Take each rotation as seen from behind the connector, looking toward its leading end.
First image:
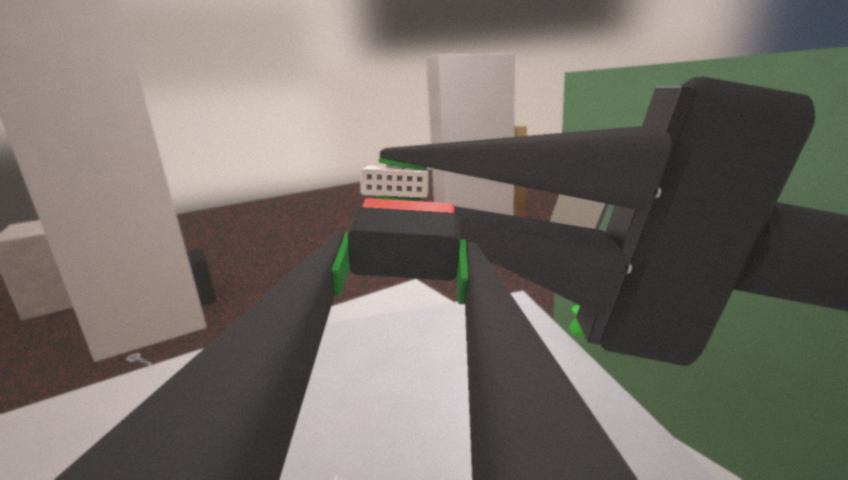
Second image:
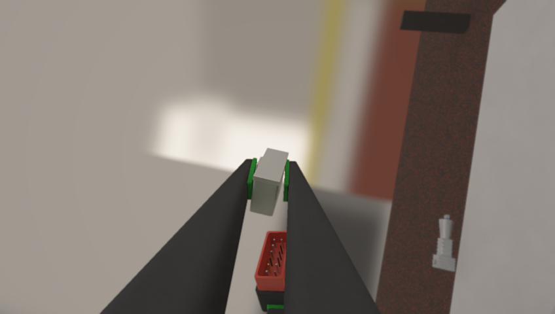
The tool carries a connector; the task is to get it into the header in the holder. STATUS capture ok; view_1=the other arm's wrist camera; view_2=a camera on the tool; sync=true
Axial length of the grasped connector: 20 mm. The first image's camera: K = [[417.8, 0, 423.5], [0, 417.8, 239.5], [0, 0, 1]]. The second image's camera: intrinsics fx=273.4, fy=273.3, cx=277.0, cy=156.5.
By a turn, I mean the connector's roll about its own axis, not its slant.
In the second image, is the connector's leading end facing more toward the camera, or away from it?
away
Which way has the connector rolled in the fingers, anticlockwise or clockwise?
clockwise
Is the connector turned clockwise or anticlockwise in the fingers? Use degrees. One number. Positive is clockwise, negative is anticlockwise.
6.7
